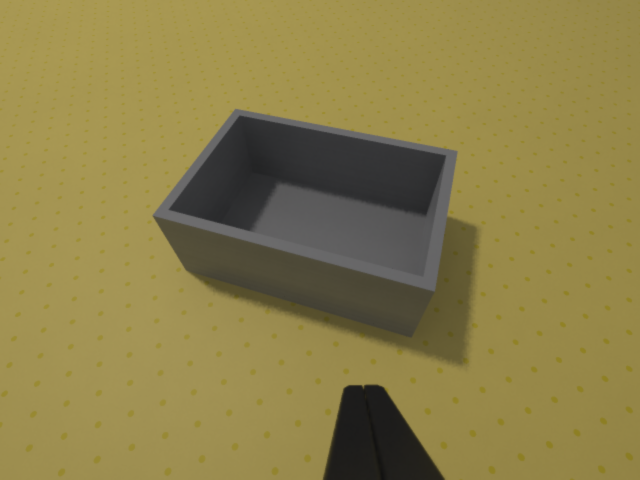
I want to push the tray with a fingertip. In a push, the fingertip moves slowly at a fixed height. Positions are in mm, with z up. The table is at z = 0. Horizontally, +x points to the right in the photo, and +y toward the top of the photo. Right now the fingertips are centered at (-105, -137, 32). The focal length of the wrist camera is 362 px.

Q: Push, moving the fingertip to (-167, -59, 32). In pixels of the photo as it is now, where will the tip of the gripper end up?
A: (193, 185)

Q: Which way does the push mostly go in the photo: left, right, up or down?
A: up

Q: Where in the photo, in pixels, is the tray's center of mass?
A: (316, 219)

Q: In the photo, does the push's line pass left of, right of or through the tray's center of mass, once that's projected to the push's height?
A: Left of it

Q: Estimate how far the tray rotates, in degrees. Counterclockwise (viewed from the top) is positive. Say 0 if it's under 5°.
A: -20

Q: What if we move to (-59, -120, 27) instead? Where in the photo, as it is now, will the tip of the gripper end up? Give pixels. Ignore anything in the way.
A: (508, 335)

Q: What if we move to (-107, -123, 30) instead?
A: (353, 341)

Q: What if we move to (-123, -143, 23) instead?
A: (298, 420)

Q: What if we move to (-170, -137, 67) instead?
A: (39, 348)

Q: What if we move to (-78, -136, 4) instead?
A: (438, 409)

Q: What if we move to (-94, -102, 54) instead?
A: (402, 236)
